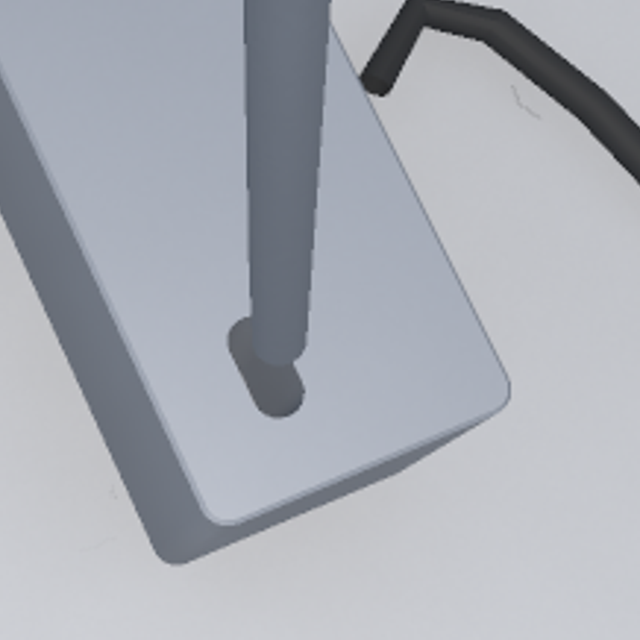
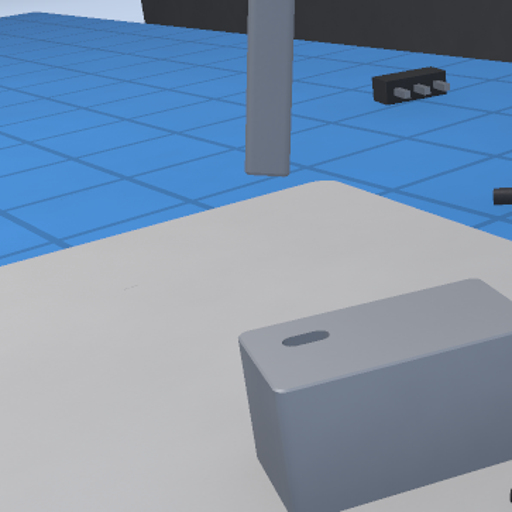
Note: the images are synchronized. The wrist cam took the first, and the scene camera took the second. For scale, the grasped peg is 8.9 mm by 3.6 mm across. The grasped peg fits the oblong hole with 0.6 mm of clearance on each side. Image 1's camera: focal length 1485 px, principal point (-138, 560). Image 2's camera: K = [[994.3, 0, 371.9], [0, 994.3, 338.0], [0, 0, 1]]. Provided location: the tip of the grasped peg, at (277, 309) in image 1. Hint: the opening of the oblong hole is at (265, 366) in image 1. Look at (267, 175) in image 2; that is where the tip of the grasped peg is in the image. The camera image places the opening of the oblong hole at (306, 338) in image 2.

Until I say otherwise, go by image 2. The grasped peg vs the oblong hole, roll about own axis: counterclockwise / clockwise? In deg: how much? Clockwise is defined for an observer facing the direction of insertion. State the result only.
Clockwise, 23°

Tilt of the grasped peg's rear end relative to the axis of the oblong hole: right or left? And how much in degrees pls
Right, 9°

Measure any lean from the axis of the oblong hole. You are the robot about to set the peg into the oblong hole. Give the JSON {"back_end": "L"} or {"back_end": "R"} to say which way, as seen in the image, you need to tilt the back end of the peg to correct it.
{"back_end": "L"}

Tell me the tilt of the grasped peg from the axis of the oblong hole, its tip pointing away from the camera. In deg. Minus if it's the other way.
-11

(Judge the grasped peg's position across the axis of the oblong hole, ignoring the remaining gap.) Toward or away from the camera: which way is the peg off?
Away from the camera

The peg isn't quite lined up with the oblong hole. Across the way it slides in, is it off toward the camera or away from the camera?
away

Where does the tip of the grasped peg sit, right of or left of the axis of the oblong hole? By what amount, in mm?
Left, 3 mm

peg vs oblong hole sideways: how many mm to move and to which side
3 mm, right

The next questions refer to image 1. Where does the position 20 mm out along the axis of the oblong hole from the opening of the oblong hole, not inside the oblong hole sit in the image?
(321, 301)

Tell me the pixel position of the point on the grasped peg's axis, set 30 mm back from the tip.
(283, 69)

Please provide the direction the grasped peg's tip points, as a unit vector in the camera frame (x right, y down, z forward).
[0.25, 0.25, 0.93]

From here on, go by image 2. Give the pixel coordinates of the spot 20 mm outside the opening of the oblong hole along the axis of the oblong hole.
(294, 247)

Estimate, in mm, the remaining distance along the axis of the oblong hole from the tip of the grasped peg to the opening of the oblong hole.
33 mm

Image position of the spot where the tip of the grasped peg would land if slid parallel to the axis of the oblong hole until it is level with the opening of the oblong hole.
(287, 326)

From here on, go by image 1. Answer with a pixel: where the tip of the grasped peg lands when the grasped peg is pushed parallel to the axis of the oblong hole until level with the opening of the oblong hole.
(195, 414)

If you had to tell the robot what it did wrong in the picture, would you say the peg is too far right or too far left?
I'd say it's too far left.

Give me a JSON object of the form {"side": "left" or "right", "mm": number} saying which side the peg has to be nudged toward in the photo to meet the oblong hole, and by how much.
{"side": "right", "mm": 7}
